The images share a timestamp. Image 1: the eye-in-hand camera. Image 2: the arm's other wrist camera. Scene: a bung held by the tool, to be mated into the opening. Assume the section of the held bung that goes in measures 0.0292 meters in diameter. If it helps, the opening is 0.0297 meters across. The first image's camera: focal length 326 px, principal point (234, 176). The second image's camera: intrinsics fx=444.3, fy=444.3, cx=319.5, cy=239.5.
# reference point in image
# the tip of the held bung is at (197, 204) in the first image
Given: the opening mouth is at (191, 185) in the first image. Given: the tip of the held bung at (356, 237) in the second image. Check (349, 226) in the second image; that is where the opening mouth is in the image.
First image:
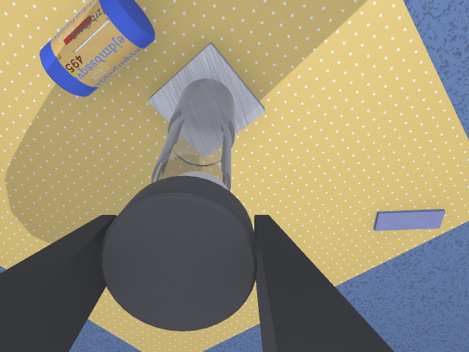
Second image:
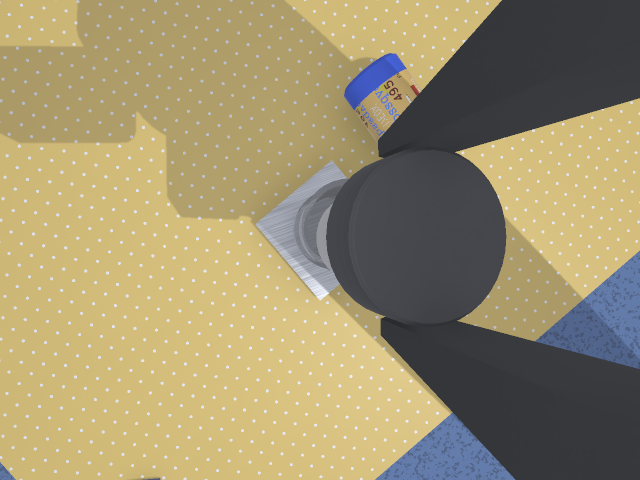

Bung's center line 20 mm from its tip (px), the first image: (190, 226)
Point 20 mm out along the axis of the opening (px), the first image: (185, 214)
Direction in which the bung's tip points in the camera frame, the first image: [0.00, -0.29, 0.96]
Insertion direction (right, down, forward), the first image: [-0.01, -0.51, 0.86]
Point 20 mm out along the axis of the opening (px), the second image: (358, 225)
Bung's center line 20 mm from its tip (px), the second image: (384, 237)
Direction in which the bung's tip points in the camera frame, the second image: [-0.31, 0.00, 0.95]
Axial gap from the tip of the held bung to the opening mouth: 14 mm
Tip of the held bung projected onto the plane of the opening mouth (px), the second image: (350, 237)
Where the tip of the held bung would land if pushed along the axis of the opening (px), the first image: (200, 184)
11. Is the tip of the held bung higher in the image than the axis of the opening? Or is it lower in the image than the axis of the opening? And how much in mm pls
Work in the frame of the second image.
4 mm lower
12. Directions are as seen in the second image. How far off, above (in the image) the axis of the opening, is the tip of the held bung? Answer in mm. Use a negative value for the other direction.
-4
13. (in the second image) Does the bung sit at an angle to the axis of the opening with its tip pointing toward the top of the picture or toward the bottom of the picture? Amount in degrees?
0°
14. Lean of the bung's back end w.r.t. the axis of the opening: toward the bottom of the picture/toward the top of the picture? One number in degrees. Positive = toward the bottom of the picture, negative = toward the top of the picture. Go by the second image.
0
